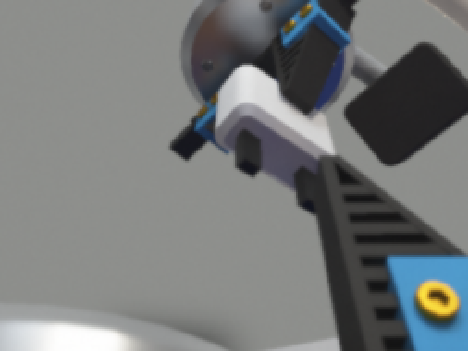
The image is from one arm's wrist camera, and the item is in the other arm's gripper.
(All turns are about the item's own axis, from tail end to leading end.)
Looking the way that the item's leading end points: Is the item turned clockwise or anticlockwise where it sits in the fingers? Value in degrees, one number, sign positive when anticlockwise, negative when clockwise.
-6
